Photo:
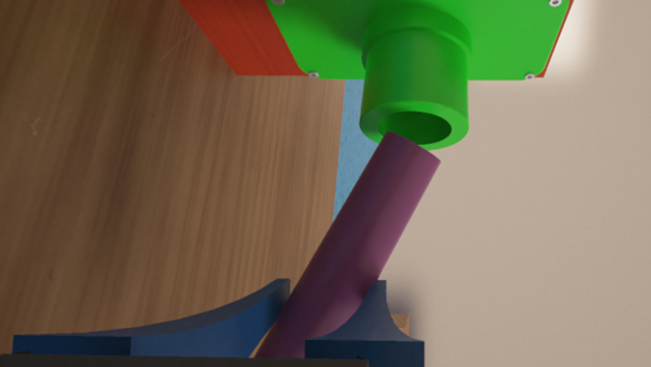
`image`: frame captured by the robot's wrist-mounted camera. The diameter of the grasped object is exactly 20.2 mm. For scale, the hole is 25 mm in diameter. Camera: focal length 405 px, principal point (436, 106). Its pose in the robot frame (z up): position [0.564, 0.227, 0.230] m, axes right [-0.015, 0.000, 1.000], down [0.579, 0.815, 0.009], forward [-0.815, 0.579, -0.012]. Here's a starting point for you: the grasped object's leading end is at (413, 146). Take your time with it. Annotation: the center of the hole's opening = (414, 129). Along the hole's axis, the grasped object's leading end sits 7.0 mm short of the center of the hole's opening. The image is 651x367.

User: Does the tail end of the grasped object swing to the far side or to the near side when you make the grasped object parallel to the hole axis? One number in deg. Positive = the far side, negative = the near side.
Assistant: -16

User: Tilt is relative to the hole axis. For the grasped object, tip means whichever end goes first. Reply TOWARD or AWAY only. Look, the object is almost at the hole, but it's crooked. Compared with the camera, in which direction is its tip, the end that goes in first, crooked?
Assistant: TOWARD

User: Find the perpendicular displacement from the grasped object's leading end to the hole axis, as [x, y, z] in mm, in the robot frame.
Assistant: [-0.6, 1.3, -0.1]

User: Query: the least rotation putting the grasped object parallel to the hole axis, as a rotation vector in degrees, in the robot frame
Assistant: [12, -26, -13]

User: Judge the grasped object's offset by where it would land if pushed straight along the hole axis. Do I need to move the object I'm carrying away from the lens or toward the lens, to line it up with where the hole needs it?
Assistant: I need to move it away from the lens.

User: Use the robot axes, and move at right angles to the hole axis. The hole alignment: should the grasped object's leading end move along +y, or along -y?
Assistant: +y

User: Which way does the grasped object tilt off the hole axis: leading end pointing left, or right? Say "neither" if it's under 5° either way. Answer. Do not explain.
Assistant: right

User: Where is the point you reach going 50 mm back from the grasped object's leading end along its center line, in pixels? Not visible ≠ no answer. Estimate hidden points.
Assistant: (329, 296)

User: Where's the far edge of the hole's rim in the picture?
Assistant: (413, 145)

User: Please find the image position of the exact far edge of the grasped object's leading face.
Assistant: (416, 152)

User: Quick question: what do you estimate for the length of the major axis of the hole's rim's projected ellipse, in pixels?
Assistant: 75 px

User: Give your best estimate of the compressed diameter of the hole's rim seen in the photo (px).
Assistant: 34 px

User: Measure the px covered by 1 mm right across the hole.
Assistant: 3.0

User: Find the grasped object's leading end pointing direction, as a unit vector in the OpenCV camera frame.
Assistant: [0.48, -0.85, 0.23]

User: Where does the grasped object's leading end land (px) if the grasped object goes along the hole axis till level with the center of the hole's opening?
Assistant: (414, 127)
